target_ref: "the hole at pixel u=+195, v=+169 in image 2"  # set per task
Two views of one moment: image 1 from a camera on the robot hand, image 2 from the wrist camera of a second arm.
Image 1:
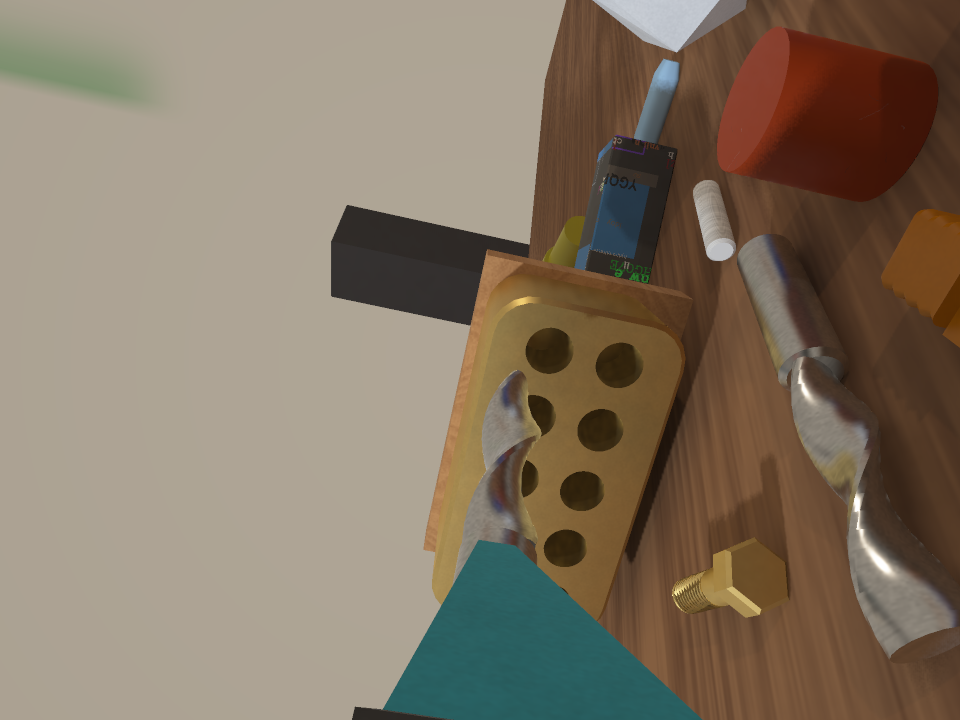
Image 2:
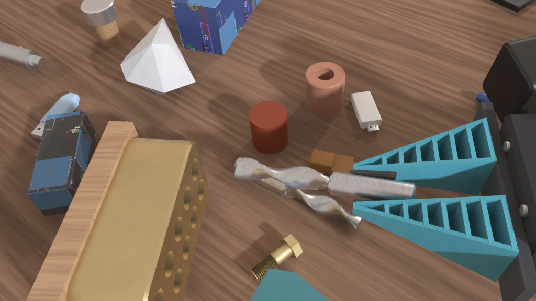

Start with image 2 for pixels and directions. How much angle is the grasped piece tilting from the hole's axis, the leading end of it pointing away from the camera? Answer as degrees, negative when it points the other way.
10
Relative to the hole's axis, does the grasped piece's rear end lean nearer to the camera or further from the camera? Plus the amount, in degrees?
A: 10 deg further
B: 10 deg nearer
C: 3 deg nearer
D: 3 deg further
B
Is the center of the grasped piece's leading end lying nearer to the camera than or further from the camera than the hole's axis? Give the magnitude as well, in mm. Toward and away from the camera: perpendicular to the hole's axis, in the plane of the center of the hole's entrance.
nearer, 10.0 mm
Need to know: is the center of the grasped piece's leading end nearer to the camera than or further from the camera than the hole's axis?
nearer
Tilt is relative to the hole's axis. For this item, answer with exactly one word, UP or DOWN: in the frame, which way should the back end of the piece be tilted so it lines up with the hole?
UP
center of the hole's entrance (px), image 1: (549, 351)
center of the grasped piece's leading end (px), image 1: (516, 393)
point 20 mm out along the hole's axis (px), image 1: (558, 375)
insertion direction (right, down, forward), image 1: [0.00, -0.30, 0.95]
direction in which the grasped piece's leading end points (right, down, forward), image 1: [0.11, -0.45, 0.89]
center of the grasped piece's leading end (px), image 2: (238, 167)
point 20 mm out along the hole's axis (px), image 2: (230, 171)
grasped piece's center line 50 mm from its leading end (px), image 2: (332, 182)
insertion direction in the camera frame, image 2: [-0.99, -0.04, 0.13]
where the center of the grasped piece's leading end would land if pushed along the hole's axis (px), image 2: (190, 165)
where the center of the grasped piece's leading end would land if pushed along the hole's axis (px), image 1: (510, 358)
